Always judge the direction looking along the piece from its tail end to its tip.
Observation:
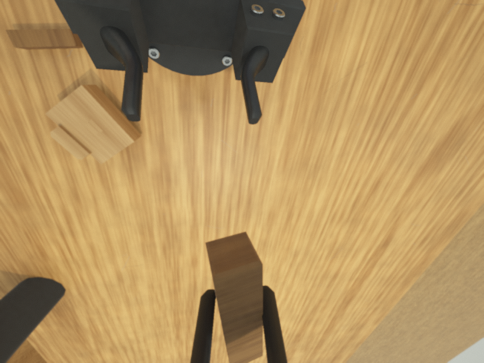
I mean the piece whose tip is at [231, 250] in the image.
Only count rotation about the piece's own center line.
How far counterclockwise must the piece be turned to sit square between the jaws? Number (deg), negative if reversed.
17

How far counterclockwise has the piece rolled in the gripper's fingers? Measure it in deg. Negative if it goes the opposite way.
-17
